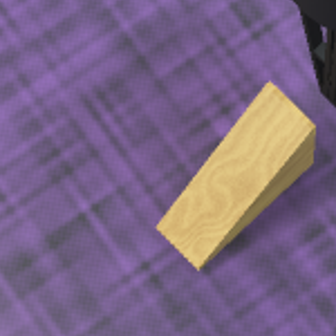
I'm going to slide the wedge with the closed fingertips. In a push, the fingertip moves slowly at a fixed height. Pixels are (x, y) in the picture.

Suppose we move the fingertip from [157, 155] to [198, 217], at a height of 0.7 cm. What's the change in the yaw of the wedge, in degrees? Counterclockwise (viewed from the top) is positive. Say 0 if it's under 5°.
24
